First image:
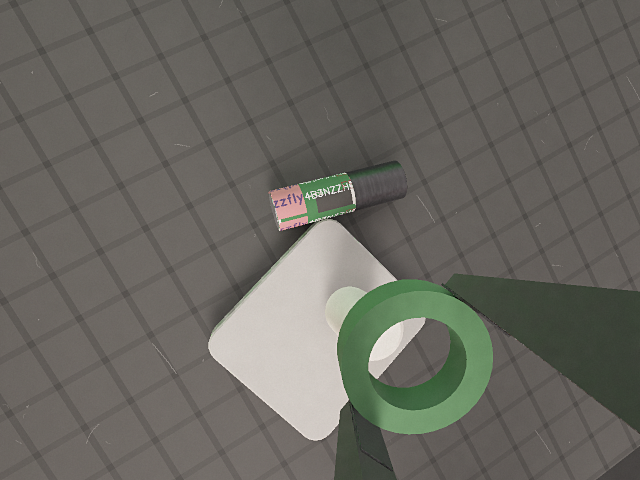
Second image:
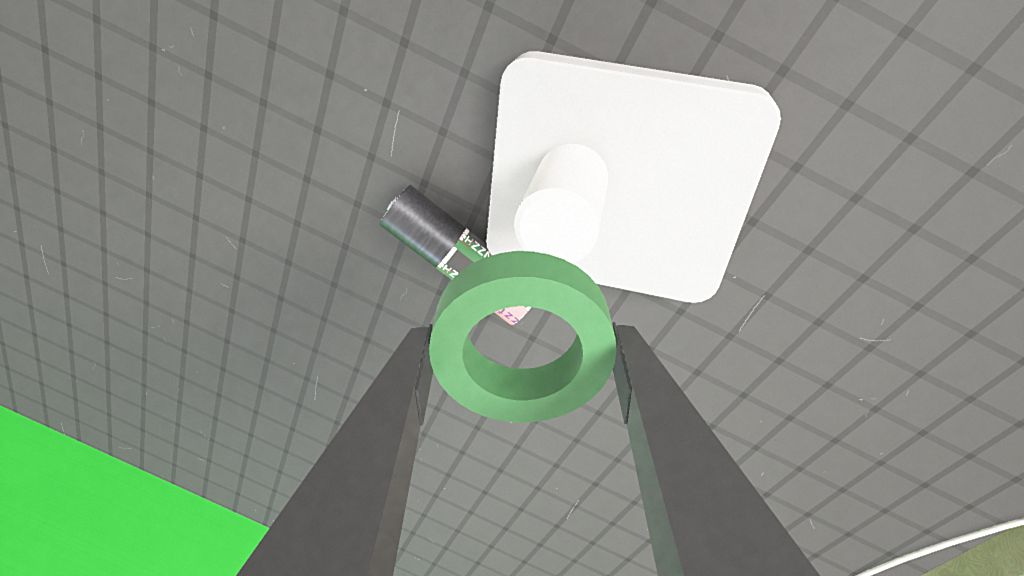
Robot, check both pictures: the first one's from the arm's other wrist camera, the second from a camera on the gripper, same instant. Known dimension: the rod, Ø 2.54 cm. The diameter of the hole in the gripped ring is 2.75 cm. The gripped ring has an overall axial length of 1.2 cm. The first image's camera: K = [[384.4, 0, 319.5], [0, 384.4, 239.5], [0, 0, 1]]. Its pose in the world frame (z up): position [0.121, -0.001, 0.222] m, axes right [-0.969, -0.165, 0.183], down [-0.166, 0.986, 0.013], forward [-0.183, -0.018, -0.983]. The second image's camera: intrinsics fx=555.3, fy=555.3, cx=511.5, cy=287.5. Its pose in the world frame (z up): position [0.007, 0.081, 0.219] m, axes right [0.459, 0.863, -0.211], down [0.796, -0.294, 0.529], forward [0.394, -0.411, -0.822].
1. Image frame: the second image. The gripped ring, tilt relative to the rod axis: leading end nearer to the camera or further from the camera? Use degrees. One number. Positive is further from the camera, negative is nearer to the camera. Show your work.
Leading end at [522, 325]
10 mm back along its center line: [522, 351]
If it were straight, that would be at [513, 351]
The difference has a component of 1.7 px nearer to the camera
At about 3.31 px/mm, that's 1.7 / 3.31 = 0.5 mm
Its rear end leans asin(0.5 / 10) = 3° that way, so its leading end points further from the camera
Answer: 3

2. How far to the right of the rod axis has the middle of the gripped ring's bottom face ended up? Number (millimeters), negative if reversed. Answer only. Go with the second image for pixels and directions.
-0.3

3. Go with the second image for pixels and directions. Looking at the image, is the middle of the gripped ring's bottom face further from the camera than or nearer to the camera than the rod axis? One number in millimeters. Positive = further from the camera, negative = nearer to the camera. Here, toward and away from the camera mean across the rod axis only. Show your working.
The second image: leading end at [522, 325], rod at [554, 231]
The first image: leading end at [406, 346], rod at [376, 331]
Let g be the gap along the axis, d the offset away from the second image's camera, and s the offset to the right in the second image
s ≈ -0.3 mm
In the second image it looks 24.4 mm out along the axis: 0.47 g + 0.89 d = 24.4
In the first image it looks 9.8 mm out along the axis: 0.4 g - 0.89 d - 0.23 s = 9.8
Solving: g = 39.2 mm, d = 6.7 mm
Answer: 6.7

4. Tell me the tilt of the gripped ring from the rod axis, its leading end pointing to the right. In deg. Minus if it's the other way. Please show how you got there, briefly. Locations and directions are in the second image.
Leading end at [522, 325]
10 mm back along its center line: [522, 351]
If it were straight, that would be at [513, 351]
The difference has a component of 8.5 px to the right
At about 4.34 px/mm, that's 8.5 / 4.34 = 2.0 mm
Its rear end leans asin(2.0 / 10) = 12° that way, so its leading end points to the left
Answer: -12

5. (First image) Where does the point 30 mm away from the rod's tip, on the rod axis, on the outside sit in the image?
[405, 353]

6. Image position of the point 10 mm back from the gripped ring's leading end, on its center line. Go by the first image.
[416, 362]

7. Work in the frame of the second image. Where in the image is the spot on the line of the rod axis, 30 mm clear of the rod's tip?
[537, 283]

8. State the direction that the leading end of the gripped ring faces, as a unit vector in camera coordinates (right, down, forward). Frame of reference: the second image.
[0.01, -0.54, 0.84]

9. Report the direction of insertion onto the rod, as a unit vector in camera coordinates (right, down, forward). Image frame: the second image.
[0.21, -0.53, 0.82]

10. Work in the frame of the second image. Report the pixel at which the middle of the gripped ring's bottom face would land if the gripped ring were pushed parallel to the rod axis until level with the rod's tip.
[547, 249]

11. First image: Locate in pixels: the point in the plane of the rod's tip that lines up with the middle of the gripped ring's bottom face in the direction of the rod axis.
[366, 318]

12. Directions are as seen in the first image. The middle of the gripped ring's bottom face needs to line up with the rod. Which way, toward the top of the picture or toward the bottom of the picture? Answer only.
down

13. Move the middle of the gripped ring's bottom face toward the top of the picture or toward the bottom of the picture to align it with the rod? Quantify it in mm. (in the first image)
5.4 mm down
